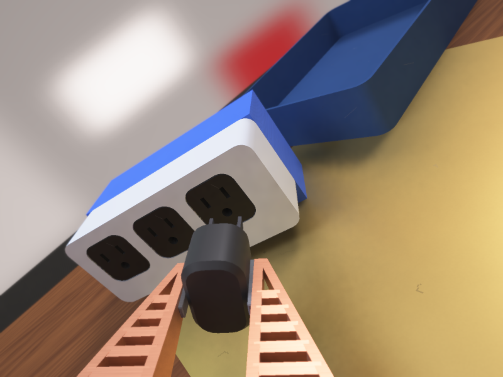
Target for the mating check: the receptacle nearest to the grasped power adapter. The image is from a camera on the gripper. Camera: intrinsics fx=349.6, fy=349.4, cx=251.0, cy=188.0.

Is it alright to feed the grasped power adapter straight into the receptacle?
No. Twist the grasped power adapter 27° counterclockwise, as seen from its tail end. Move the grasped power adapter 6 mm left and 7 mm farther from the camera. Then slide it straight in.
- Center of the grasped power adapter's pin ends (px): (228, 231)
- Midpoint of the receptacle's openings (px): (220, 204)
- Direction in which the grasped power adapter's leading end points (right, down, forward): [0.04, -0.53, 0.84]
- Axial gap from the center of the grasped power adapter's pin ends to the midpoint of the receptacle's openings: 29 mm
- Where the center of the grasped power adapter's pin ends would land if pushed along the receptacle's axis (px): (234, 195)
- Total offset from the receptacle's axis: 9 mm
